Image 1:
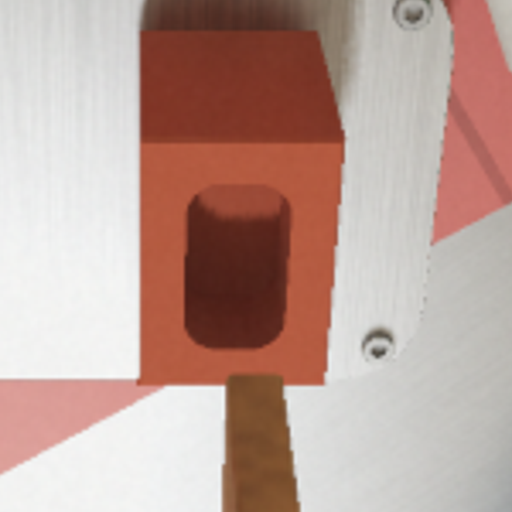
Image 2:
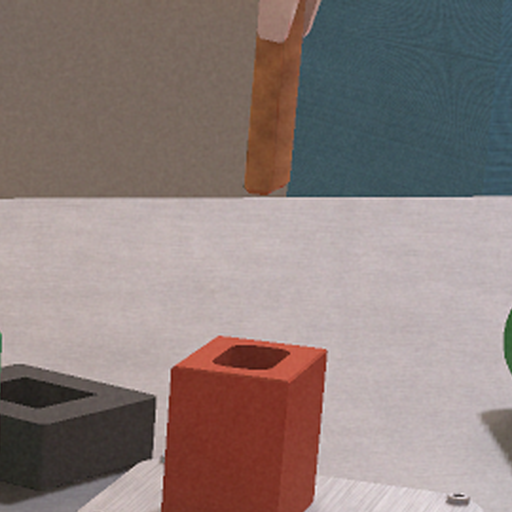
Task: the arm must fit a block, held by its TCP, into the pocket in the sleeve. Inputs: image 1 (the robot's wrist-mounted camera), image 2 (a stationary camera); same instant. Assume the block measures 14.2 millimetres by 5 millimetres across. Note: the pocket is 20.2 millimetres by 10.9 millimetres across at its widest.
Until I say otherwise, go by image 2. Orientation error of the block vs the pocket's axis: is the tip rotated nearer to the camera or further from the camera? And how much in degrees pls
0°

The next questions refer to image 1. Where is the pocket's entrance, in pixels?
(236, 269)

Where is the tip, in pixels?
(251, 433)

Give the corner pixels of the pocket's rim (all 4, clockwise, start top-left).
(186, 183), (293, 184), (283, 349), (183, 349)

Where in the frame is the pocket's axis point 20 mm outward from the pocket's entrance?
(248, 376)

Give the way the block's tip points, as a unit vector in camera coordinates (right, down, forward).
[-0.01, -0.54, 0.84]

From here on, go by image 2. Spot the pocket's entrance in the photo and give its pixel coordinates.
(251, 357)

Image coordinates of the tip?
(266, 190)

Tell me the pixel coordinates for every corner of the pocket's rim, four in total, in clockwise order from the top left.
(206, 364), (236, 343), (294, 350), (267, 371)

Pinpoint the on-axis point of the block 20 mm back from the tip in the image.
(276, 72)

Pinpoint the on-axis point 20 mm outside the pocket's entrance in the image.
(260, 244)

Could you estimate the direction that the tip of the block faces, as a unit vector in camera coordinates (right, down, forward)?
[-0.06, 0.95, 0.31]

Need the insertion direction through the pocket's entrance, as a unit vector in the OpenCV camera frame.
[-0.06, 0.95, 0.30]

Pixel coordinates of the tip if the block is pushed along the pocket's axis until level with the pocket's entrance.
(252, 357)

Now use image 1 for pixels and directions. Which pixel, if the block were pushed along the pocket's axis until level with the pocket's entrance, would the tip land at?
(233, 266)

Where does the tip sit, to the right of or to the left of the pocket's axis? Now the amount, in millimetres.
0 mm
